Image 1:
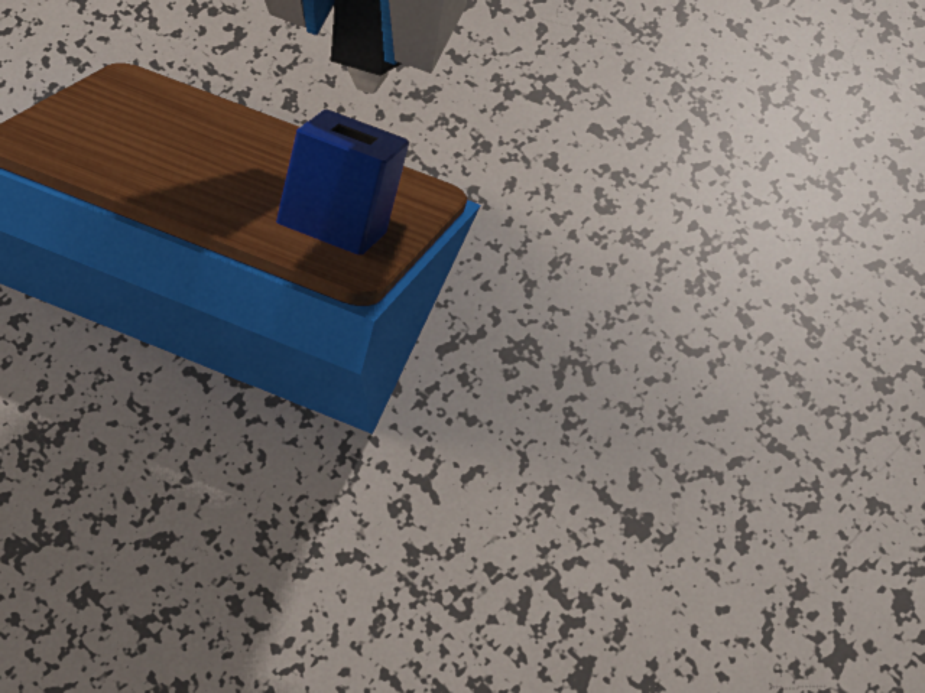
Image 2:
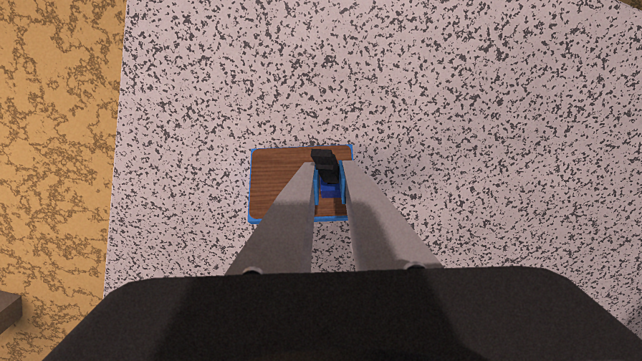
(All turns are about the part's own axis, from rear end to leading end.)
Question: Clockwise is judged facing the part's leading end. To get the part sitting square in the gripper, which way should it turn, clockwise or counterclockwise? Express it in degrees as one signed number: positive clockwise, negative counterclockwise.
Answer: 8.7
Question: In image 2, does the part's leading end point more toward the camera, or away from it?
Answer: Away
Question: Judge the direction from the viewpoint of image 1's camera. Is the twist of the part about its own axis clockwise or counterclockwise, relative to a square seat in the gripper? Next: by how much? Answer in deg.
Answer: 8.7 deg clockwise
